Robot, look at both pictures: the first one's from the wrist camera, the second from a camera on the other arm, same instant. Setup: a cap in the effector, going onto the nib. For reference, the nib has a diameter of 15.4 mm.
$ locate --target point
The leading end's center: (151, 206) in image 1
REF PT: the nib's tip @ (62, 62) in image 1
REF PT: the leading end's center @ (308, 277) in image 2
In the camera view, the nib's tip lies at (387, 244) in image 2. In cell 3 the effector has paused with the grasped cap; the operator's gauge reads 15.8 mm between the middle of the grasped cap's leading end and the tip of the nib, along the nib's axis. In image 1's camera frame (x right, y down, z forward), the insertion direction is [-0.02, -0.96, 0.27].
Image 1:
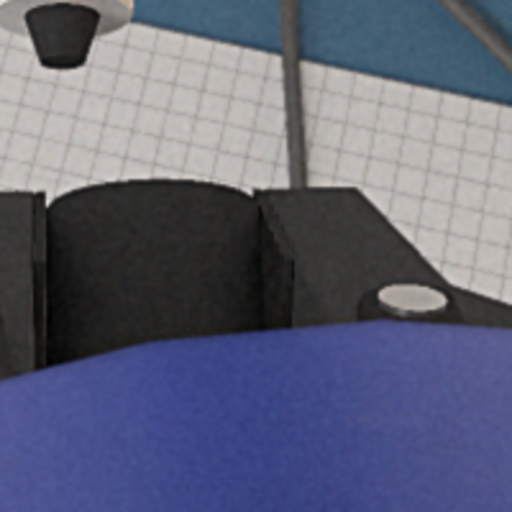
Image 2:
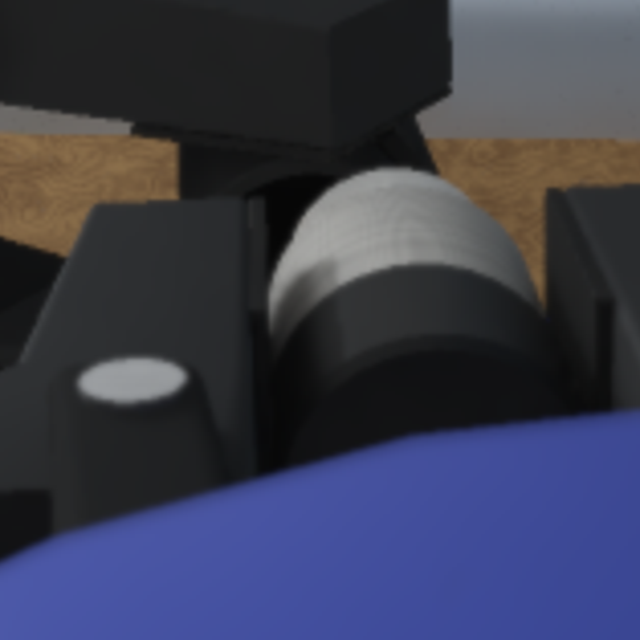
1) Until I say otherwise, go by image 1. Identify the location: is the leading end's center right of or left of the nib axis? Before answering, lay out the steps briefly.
Leading end at (151, 206), nib at (62, 62)
Gap along the axis ≈ 15.8 mm
Pushed straight on, it lands at (147, 44)
Its miss has a component of 84.7 px right
Scale that way ≈ 10.28 px/mm
Offset = 84.7 / 10.28 = 8.2 mm
Answer: right
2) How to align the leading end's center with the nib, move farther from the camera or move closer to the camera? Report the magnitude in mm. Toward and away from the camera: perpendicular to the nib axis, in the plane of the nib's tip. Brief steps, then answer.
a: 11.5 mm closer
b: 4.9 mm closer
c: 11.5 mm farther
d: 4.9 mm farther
Image 1: leading end at (151, 206), nib at (62, 62)
Image 2: leading end at (308, 277), nib at (387, 244)
Let g be the gap along the axis, d the offset away from image 1's camera, and s the offset to the right in image 1
s ≈ 8.2 mm
In image 1 it looks 13.3 mm out along the axis: 0.95 g + 0.32 d - 0.01 s = 13.3
In image 2 it looks -6.4 mm across the axis (right is positive): 0.98 d - 0.2 s = -6.4
Solving: g = 15.7 mm, d = -4.9 mm
Answer: d
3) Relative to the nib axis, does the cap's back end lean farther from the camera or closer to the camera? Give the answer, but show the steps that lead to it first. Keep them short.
If it were straight, the cap would be seen about 78° from end-on
It's seen about 75° from end-on
Its back end leans 78 - 75 = 3° closer to the camera, so its leading end points farther from the camera
Answer: closer
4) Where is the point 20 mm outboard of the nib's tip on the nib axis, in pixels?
(64, 262)
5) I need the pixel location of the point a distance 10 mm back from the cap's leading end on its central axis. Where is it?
(154, 314)
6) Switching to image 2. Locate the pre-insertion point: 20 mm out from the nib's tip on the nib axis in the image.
(370, 158)
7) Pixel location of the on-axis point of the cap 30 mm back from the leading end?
(285, 161)
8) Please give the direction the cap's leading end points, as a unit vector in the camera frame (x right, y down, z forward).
[0.05, 0.27, -0.96]
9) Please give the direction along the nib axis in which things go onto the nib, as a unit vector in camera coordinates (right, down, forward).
[0.01, 0.27, -0.96]
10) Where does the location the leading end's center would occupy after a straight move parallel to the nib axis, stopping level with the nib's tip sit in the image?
(315, 357)
